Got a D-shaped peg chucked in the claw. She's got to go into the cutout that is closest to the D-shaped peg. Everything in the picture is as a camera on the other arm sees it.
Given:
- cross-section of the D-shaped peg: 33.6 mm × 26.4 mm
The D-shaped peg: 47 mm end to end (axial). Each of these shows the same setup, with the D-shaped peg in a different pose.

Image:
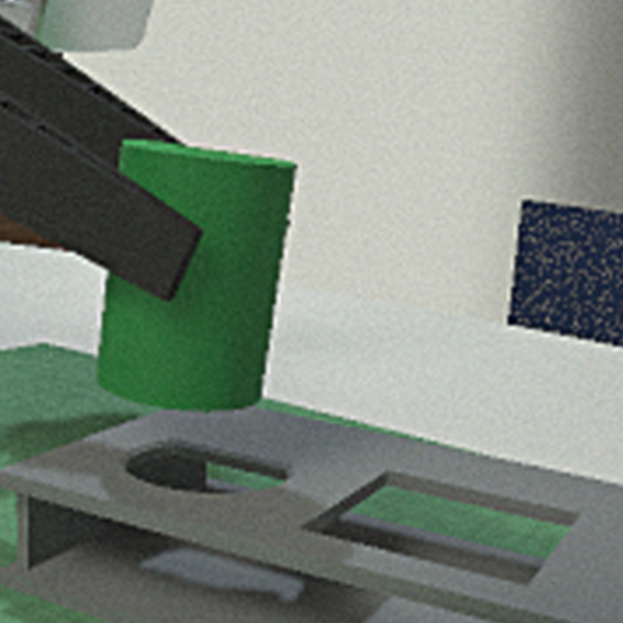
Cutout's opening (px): (208, 464)

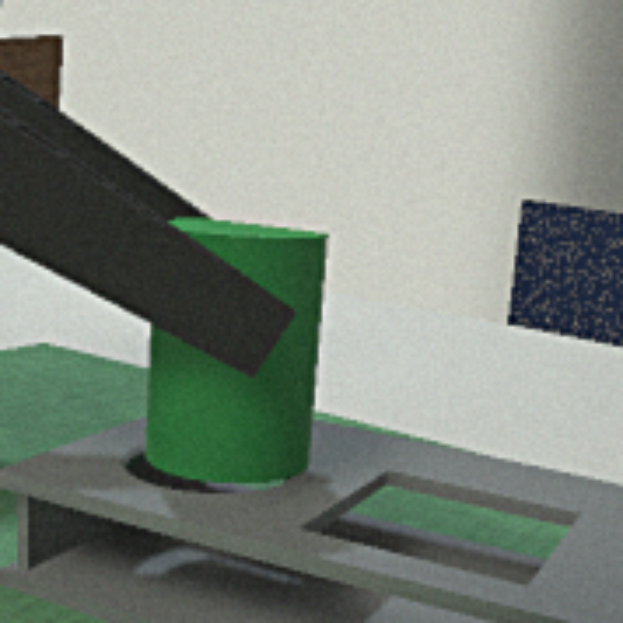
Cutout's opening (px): (208, 464)
